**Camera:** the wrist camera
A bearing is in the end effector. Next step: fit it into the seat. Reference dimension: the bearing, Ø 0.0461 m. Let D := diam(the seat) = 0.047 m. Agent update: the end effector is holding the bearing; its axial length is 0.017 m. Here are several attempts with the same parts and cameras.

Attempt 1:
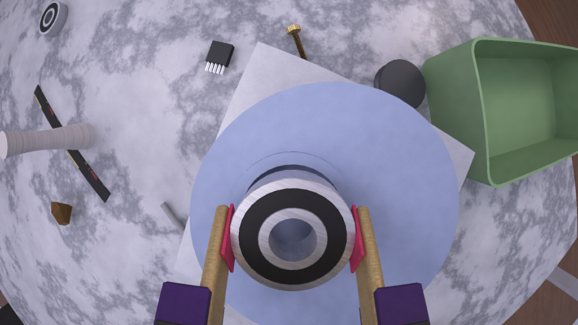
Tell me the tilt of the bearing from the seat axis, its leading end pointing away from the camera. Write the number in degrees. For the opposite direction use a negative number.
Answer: 0.0
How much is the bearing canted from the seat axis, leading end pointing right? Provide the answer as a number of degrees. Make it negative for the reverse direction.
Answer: 0.0
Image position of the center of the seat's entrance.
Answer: [292, 214]
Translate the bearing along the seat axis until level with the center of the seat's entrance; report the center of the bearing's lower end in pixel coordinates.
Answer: [292, 214]
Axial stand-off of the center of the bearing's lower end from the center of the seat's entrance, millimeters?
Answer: 11.0 mm

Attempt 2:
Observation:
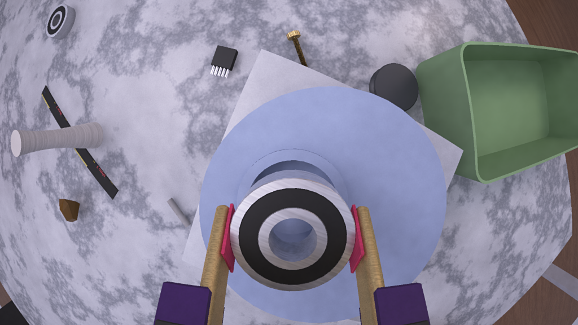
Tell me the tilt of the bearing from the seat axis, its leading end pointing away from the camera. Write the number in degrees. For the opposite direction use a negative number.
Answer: +0.2
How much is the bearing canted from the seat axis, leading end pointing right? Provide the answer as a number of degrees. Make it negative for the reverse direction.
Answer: 0.0
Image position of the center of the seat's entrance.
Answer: [292, 205]
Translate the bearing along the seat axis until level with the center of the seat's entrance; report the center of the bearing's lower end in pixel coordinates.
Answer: [292, 205]
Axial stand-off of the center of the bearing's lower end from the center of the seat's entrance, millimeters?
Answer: 24.8 mm

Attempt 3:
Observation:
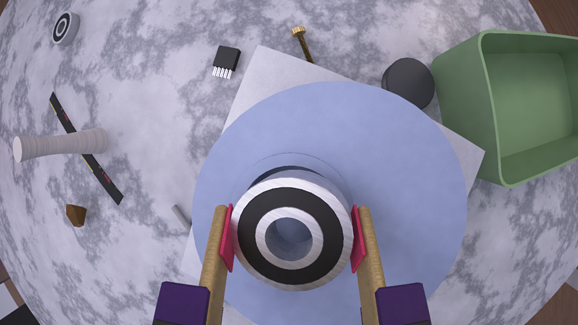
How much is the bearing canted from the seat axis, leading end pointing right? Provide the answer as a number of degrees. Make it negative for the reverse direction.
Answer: +6.6
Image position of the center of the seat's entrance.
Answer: [291, 216]
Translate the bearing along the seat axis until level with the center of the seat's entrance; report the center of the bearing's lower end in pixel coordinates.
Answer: [297, 216]
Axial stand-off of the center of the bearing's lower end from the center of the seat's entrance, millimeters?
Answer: 9.9 mm

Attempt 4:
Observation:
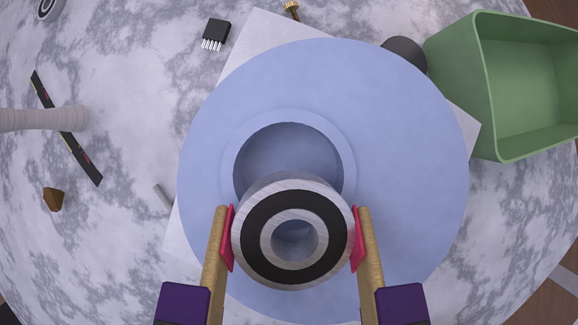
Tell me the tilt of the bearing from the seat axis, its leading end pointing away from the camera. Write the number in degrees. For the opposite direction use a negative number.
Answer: -1.1
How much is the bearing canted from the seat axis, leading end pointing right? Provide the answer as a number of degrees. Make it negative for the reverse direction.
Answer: -4.9
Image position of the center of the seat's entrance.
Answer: [288, 178]
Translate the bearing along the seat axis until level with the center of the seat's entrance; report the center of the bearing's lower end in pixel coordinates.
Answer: [290, 220]
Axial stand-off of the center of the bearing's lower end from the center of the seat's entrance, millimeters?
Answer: Can't tell exactly when looking along the axis: about 0 to 7 mm. A side view would help.

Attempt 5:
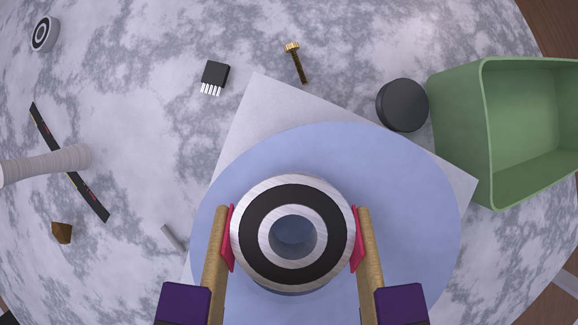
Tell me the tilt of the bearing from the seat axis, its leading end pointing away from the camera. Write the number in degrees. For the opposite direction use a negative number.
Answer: +5.2
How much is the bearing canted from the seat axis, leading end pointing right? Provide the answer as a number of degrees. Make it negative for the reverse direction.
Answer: 0.0
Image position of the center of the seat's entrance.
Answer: [292, 256]
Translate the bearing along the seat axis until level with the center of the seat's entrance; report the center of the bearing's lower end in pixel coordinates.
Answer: [292, 220]
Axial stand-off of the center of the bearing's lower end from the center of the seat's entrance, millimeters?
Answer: 4.6 mm

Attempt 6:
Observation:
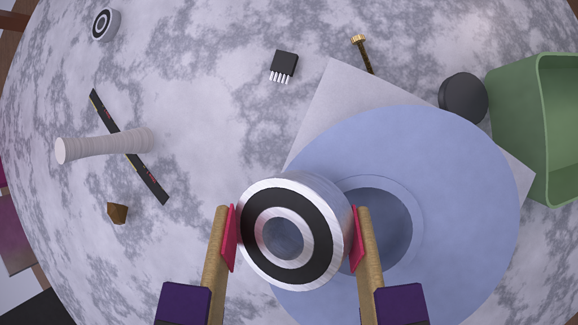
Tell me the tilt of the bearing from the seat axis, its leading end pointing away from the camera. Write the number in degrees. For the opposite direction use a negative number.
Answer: -0.6
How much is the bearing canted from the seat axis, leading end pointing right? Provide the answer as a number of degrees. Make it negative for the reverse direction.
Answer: +16.6
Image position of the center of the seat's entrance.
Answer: [364, 235]
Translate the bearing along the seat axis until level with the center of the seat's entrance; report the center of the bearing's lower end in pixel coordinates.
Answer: [306, 214]
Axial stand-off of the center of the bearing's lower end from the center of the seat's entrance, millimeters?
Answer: 12.4 mm

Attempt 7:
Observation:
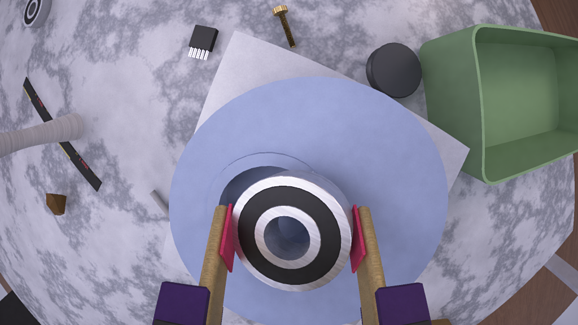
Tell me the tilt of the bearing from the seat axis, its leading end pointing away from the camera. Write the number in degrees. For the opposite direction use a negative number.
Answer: +7.9
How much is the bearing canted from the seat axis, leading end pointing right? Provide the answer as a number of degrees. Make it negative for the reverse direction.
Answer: +17.0
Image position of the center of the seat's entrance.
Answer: [269, 216]
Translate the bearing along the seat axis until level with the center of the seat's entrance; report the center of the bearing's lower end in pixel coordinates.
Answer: [297, 215]
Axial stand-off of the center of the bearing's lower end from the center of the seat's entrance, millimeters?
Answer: 8.4 mm

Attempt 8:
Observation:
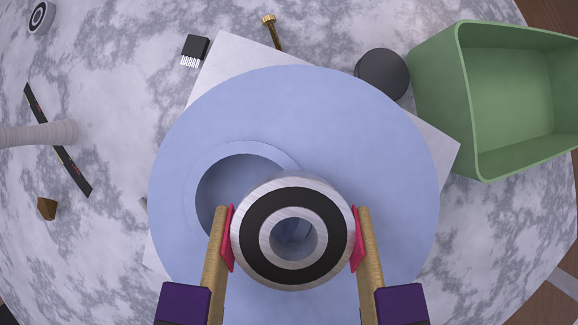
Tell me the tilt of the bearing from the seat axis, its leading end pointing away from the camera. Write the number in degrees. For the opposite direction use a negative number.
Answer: +2.2
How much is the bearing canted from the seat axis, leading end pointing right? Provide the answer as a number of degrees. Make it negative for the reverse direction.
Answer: -1.6
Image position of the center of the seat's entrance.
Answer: [246, 208]
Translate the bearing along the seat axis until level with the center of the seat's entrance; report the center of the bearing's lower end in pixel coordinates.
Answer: [291, 221]
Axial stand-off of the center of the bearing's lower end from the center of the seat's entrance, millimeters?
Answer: 3.6 mm
